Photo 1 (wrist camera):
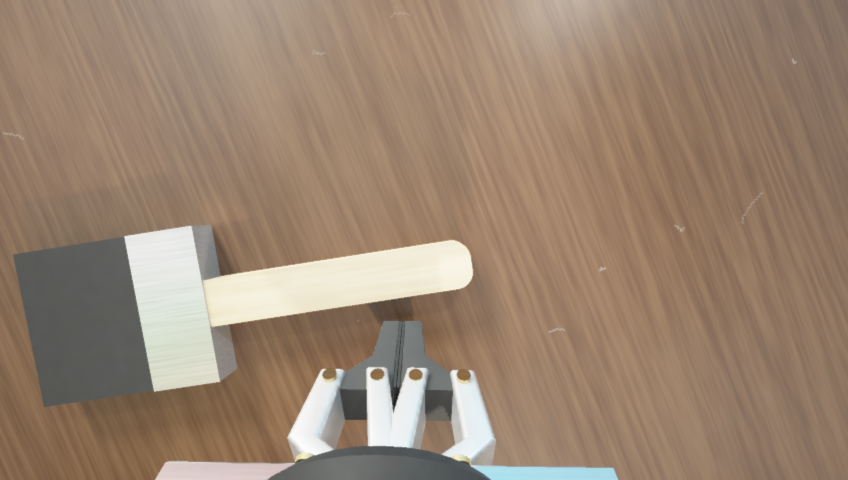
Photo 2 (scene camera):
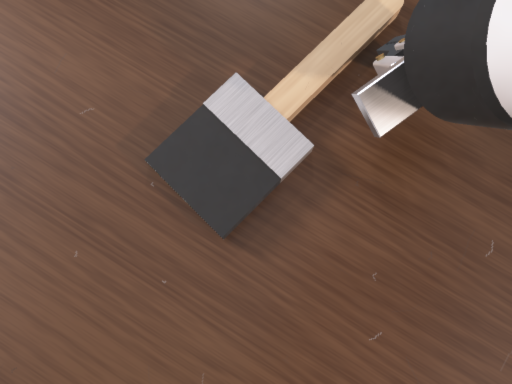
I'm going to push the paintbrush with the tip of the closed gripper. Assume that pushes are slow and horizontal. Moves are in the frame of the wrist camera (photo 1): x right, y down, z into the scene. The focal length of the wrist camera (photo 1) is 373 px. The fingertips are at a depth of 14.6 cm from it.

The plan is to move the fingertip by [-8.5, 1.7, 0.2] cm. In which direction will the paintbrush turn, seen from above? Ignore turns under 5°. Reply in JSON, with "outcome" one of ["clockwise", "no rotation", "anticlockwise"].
{"outcome": "clockwise"}

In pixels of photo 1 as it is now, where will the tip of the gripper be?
[189, 378]

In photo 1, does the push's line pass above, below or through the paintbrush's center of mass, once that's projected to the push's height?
Below it
